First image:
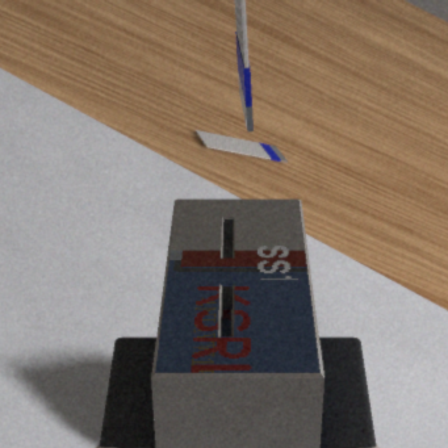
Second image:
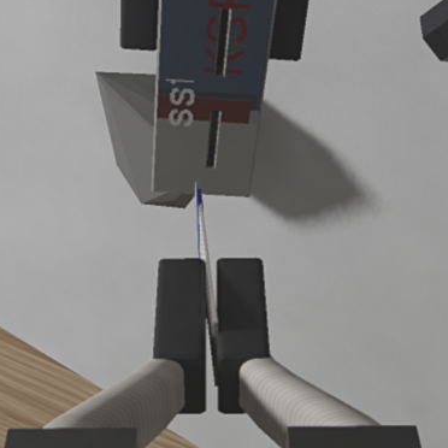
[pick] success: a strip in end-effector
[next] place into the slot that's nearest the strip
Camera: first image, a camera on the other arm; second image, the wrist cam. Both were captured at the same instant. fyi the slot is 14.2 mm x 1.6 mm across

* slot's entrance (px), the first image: (228, 236)
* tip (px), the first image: (246, 111)
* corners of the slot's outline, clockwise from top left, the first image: (223, 217), (233, 217), (232, 257), (222, 257)
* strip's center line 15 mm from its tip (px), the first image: (240, 15)
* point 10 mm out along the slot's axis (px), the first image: (227, 180)
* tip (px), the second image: (198, 207)
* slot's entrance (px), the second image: (213, 140)
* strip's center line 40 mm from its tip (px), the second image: (213, 333)
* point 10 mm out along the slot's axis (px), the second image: (213, 167)
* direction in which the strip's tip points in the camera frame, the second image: [-0.07, -0.58, 0.81]
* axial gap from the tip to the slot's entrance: 20.0 mm
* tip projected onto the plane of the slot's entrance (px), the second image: (198, 152)
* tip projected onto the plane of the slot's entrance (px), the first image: (245, 227)
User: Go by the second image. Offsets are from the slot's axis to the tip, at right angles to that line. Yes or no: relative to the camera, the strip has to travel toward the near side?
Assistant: Yes
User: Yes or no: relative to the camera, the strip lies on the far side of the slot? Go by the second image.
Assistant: Yes
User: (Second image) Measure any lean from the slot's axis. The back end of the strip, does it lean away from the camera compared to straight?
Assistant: No
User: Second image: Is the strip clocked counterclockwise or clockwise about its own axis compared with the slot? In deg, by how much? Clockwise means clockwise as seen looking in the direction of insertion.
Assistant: counterclockwise, 5.0 degrees
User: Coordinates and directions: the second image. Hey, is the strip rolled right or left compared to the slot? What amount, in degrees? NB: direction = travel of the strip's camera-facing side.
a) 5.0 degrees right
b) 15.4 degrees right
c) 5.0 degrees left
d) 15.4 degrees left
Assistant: c
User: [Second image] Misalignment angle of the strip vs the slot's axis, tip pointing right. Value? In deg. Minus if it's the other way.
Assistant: -4.0
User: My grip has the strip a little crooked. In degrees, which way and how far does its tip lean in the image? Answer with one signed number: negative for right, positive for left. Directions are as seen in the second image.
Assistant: 4.0°
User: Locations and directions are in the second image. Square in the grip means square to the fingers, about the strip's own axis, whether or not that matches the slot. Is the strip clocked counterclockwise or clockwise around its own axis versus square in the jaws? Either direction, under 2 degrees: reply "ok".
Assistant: ok
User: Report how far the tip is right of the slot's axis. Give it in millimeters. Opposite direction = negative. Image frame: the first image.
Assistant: +2.9
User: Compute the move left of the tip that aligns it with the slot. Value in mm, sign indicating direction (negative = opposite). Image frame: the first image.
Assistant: +2.9
